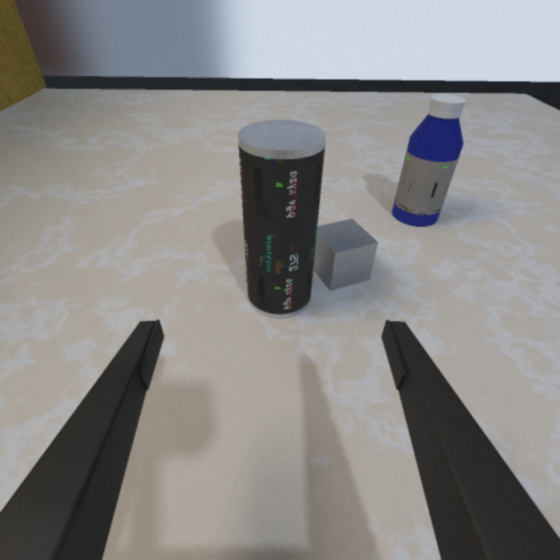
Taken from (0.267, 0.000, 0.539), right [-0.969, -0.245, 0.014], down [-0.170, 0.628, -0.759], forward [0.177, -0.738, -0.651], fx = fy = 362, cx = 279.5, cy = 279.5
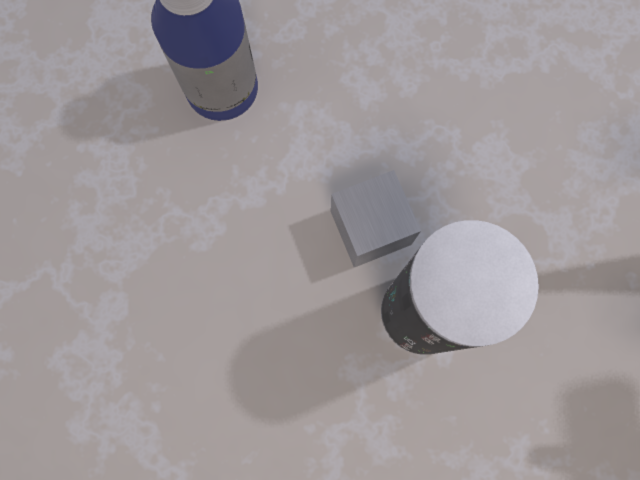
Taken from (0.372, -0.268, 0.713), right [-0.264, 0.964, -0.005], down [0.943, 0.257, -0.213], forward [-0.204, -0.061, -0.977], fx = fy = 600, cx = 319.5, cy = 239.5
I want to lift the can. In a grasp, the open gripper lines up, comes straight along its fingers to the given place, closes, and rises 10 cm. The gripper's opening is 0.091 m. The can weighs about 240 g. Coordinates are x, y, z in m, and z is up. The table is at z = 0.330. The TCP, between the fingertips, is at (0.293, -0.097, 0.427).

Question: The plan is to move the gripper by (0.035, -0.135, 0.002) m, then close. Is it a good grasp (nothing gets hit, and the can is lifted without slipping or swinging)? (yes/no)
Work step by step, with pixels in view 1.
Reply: Open fingertips: (210, 176) and (340, 177)
Their height above the table: 0.099 m
Way in: clear.
The fingers overlap it by 0.043 m from their tips.
Width at the pads: 0.052 m
Once gripped, the pads press on it head-on.
Weight: about 240 g
Center of mass: (280, 228)
The pads can hold that.
Answer: yes
